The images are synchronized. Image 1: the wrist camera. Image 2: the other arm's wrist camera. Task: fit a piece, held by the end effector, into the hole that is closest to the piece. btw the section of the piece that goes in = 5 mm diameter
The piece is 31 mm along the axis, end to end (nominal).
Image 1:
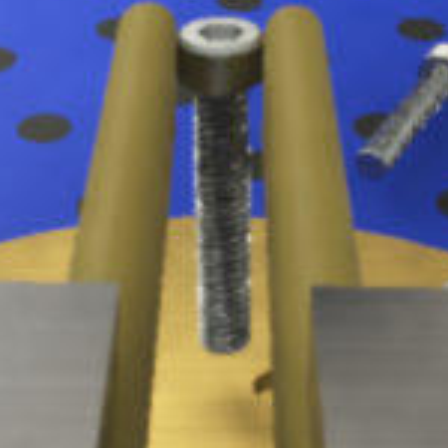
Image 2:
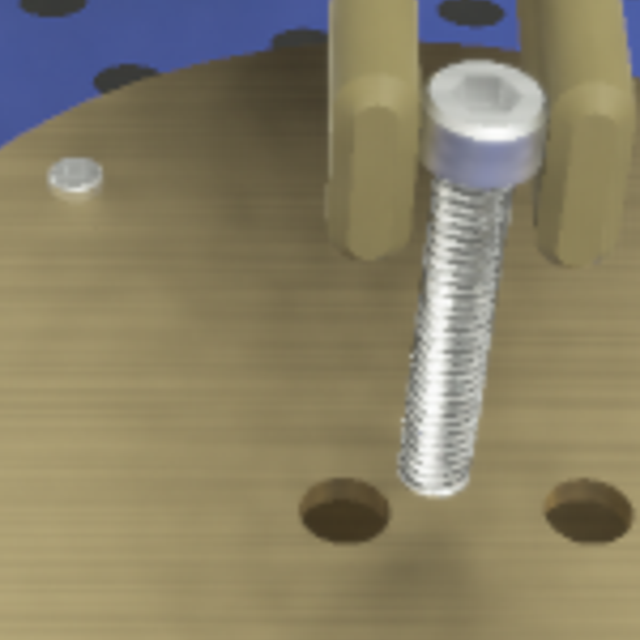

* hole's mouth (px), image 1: (285, 386)
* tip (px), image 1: (225, 342)
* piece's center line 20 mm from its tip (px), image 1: (222, 149)
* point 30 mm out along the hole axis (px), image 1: (292, 91)
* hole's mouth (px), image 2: (344, 510)
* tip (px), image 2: (433, 473)
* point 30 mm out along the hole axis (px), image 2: (372, 169)
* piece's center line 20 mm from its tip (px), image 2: (465, 242)
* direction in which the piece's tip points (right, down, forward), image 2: [-0.11, 0.68, 0.72]
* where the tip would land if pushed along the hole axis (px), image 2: (428, 518)
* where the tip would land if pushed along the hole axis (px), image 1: (224, 383)
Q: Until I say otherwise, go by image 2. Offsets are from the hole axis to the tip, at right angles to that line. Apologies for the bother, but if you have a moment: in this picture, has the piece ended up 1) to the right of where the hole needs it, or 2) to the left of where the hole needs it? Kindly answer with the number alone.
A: 1
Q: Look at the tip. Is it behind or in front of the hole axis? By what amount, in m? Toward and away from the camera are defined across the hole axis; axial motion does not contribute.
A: 0.0000 m
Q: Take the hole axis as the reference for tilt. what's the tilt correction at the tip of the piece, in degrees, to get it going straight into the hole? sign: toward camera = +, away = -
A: -2°
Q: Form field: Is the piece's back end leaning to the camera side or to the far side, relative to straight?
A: The back end leans 2° to the far side.
